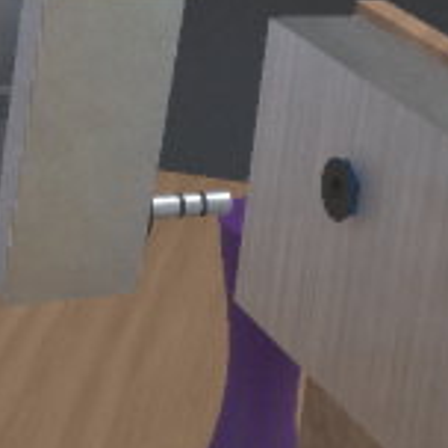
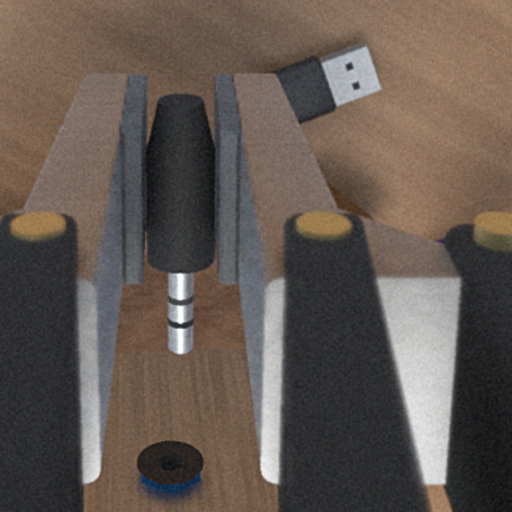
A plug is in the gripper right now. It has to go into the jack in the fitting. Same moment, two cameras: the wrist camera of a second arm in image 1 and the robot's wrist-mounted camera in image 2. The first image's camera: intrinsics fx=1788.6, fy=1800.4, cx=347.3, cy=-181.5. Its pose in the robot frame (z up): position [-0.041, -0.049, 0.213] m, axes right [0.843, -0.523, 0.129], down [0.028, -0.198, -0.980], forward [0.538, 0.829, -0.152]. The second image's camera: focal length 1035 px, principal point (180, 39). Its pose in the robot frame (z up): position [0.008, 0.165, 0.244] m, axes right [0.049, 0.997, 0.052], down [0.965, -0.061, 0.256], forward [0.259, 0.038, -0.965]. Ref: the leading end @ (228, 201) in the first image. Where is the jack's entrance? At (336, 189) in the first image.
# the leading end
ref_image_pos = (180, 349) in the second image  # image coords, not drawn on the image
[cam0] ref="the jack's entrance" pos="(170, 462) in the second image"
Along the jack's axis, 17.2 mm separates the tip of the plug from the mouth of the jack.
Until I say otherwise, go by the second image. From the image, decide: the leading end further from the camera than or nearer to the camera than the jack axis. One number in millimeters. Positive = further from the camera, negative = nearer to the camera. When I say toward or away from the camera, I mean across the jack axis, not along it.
1.4
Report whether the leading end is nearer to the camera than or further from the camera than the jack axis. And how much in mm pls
1.4 mm further
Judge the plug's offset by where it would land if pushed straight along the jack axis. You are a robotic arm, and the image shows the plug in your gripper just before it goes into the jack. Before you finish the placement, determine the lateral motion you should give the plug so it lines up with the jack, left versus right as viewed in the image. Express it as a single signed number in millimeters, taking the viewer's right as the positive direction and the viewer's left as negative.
-1.5 mm
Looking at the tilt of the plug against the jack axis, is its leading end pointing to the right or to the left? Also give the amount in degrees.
0 deg
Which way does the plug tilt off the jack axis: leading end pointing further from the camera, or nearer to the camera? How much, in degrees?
0 deg
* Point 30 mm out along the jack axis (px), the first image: (153, 203)
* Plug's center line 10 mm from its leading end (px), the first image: (166, 206)
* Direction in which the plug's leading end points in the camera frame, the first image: [0.87, 0.04, 0.50]
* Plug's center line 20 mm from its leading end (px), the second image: (180, 217)
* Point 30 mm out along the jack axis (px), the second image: (169, 271)
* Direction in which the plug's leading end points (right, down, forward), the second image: [0.00, 0.97, 0.26]
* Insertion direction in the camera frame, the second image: [0.00, 0.97, 0.26]
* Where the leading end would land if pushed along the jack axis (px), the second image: (180, 455)
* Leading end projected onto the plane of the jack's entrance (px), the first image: (330, 194)
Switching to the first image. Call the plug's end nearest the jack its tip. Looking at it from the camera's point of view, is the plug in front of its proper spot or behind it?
behind
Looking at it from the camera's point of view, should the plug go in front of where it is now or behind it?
front
